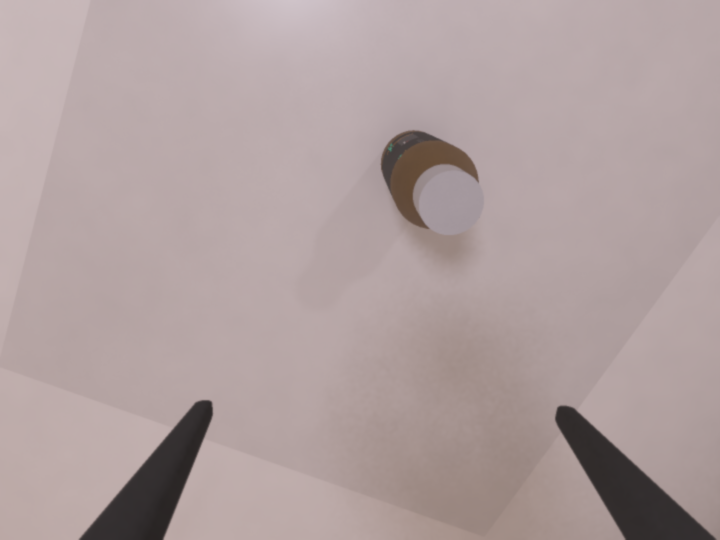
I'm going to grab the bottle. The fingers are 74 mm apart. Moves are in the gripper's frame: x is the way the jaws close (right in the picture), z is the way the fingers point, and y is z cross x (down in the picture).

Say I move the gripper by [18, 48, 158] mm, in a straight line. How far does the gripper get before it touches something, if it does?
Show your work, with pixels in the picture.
Path of the gripper's tip: [386, 411] to [391, 310]
Height above the table: 246 mm to 88 mm
Nothing is in the way.
Answer: All the way
